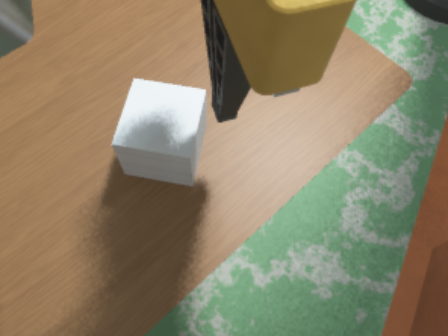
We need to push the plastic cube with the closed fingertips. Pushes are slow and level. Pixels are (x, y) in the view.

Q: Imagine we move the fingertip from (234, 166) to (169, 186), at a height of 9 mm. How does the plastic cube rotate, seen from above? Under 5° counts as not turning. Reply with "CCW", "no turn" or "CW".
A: CW
